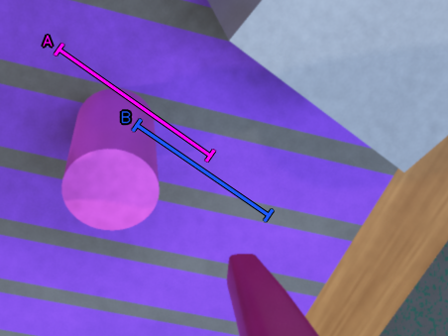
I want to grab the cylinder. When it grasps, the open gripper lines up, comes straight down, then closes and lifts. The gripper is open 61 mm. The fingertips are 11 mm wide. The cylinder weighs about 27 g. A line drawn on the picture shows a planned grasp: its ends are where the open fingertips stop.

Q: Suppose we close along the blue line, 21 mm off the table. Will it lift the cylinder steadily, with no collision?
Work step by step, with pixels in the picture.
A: Open fingertips: (136, 125) and (268, 215)
Way in: a finger hits the cylinder at (133, 153).
Answer: No
